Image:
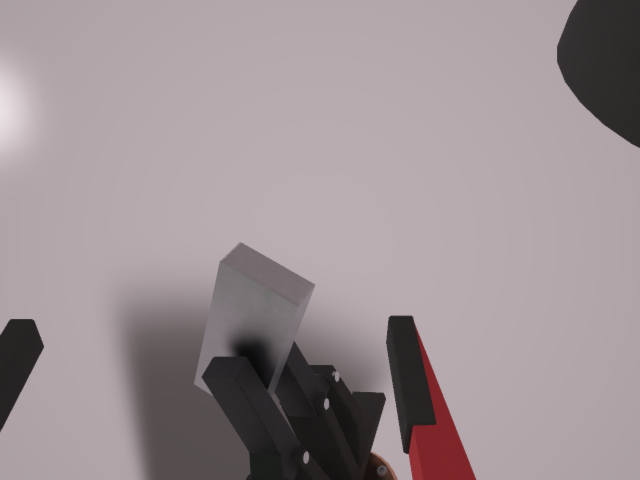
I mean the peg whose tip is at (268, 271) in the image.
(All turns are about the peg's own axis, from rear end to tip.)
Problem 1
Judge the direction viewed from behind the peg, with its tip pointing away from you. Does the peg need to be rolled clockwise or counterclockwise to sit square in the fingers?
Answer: clockwise
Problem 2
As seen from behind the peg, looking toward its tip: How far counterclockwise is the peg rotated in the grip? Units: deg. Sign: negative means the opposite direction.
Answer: 8
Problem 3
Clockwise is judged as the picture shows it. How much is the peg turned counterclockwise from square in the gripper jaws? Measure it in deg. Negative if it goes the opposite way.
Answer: -8
